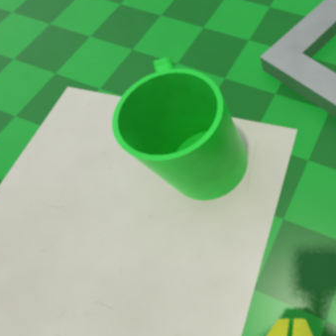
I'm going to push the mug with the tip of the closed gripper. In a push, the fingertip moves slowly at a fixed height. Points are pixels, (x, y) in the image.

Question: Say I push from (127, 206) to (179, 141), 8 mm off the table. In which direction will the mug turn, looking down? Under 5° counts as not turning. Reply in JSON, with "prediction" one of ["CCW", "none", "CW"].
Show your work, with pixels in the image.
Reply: In the image, it goes mostly up.
The center of mass is at (193, 138). Projected to the push's height, it's at (204, 153).
The push's line passes left of the center of mass.
Pushing up, left of the center of mass, turns it clockwise.
Answer: {"prediction": "CW"}
